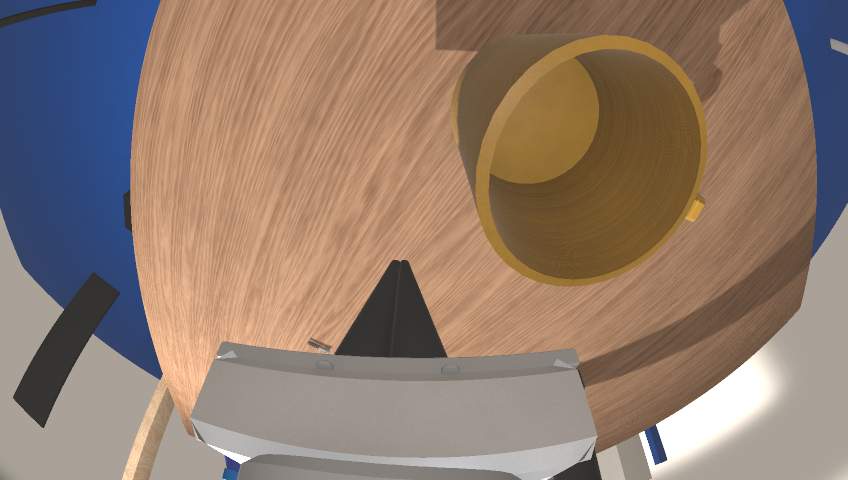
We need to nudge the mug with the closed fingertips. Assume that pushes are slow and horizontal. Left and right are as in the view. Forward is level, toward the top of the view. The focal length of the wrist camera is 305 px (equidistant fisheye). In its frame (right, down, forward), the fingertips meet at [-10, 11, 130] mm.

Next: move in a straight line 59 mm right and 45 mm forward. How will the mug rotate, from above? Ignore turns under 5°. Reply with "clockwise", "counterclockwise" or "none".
none

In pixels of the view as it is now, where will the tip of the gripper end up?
[557, 171]
